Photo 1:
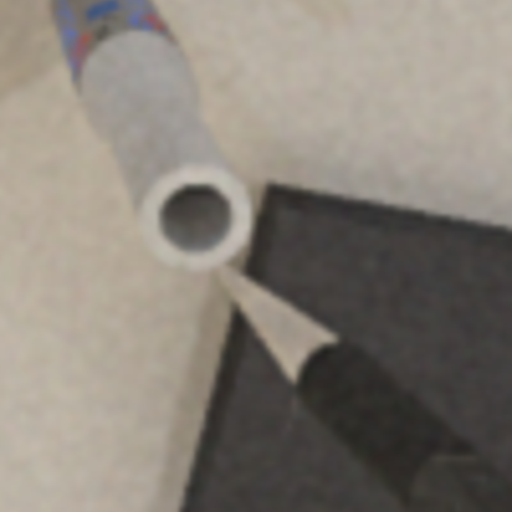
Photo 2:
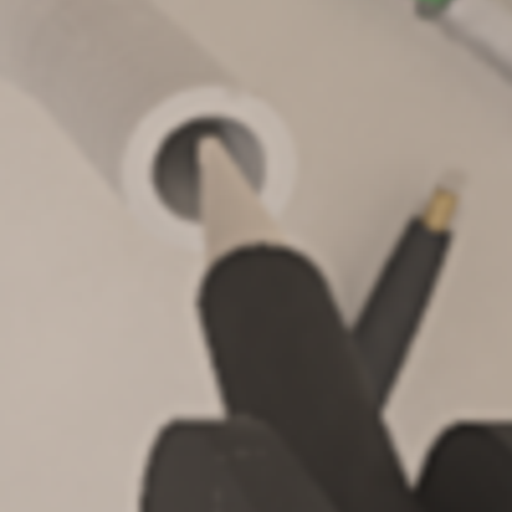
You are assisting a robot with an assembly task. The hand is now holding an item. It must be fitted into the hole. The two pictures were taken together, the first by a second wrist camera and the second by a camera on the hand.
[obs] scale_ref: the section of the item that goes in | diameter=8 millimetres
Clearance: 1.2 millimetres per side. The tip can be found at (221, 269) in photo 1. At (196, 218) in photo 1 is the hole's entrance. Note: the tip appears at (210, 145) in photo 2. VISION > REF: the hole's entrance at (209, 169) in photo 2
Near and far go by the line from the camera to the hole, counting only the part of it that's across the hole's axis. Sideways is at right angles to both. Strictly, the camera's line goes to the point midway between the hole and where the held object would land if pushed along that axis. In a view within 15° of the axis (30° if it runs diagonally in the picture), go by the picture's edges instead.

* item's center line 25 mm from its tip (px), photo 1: (294, 339)
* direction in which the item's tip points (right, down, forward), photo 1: [-0.17, -0.25, 0.95]
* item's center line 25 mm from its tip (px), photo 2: (244, 247)
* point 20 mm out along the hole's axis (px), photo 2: (283, 246)
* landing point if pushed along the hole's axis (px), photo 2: (184, 120)
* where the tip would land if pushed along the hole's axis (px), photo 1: (212, 249)

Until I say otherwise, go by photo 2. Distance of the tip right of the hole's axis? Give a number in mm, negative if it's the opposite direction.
-2.5

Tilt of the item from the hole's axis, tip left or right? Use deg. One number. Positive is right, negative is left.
11

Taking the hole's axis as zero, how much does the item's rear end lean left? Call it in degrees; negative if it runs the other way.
11

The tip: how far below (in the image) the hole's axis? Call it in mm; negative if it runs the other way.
-4.6

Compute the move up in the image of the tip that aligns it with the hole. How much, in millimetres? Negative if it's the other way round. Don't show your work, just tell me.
-4.6

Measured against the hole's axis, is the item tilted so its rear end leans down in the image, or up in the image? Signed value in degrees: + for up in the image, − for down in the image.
-1

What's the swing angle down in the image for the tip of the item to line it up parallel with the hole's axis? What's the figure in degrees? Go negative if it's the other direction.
1
